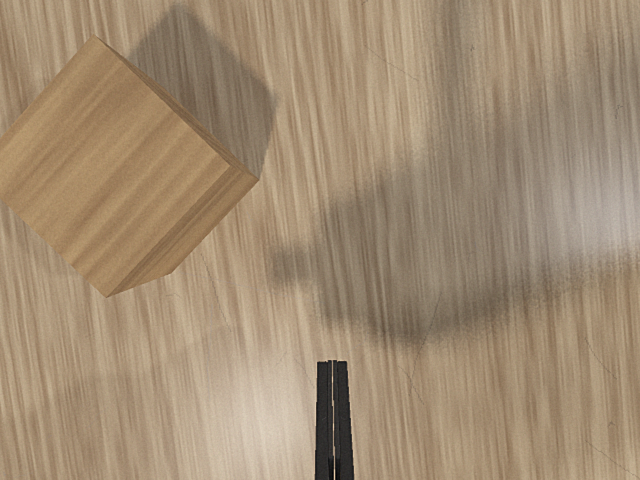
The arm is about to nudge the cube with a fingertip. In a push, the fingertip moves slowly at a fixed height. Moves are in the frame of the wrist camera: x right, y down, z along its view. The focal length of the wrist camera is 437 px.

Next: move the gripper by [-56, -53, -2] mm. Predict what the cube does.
It slides along with almost no turn.

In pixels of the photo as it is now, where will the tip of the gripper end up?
[157, 214]

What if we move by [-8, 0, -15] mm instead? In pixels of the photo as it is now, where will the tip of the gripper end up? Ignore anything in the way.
[307, 396]

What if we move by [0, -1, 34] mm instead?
[330, 351]

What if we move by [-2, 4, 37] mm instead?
[326, 359]
